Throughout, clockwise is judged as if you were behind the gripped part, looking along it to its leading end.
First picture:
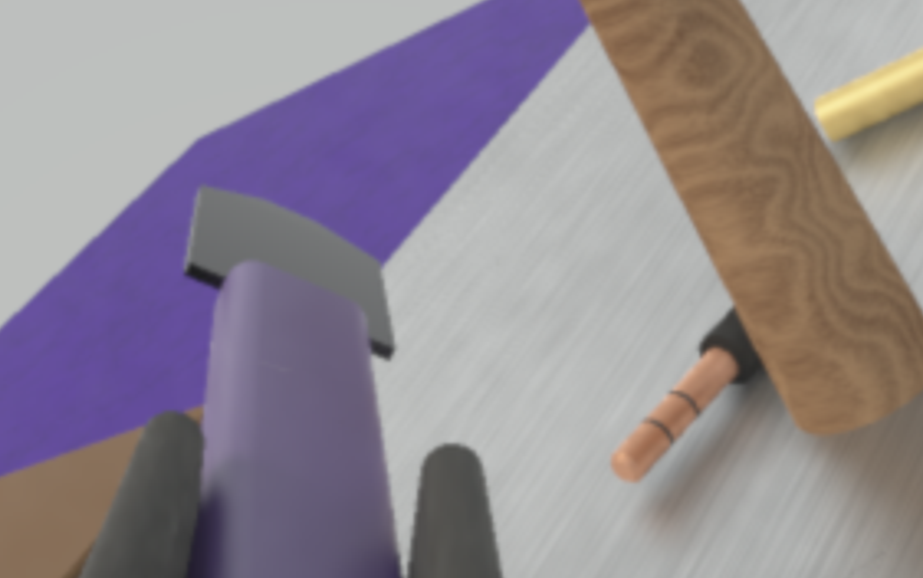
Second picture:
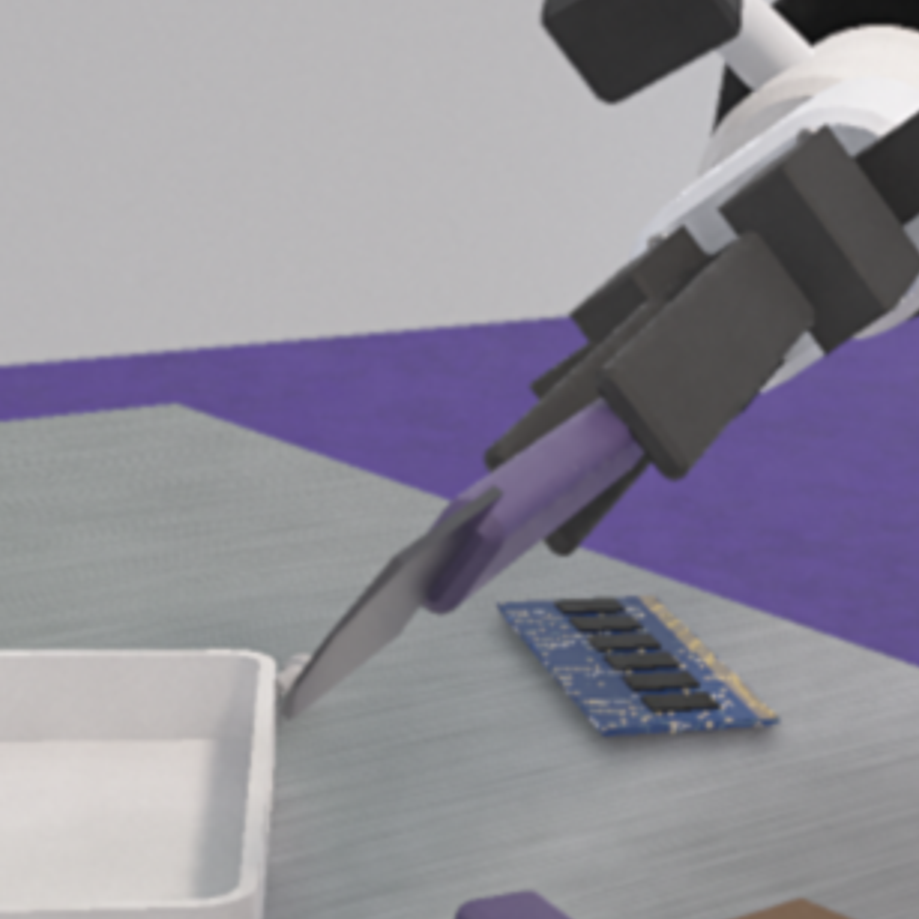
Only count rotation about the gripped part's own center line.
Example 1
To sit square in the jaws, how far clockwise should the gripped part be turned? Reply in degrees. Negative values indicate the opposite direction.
-18
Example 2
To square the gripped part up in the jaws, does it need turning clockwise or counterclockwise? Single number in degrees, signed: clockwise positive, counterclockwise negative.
-18
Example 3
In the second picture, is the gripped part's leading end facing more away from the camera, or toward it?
toward
